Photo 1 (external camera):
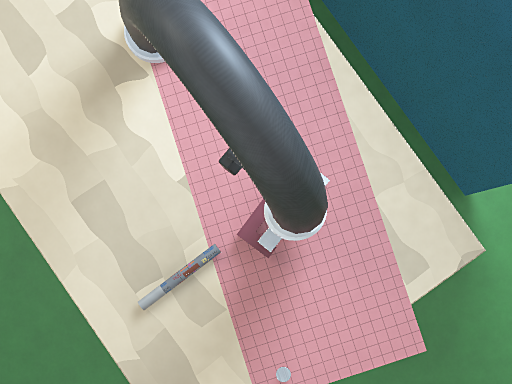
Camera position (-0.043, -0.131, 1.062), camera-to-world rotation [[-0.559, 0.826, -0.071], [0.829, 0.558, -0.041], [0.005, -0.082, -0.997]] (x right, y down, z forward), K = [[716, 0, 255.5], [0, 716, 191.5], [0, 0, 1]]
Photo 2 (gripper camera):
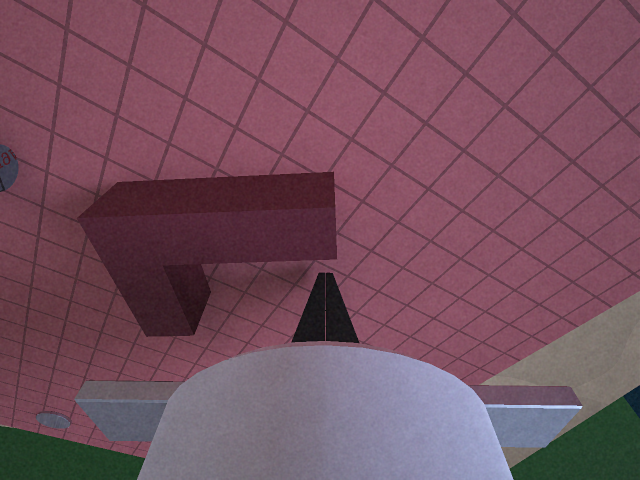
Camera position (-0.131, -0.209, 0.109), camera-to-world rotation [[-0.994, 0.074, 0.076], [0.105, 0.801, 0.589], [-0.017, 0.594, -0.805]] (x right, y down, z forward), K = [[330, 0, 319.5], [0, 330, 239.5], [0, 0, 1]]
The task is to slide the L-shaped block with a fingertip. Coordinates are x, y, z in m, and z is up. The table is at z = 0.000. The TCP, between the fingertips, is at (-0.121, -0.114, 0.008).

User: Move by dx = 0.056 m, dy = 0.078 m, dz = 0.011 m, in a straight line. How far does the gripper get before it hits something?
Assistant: All the way

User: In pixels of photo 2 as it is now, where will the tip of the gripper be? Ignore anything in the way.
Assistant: (237, 407)
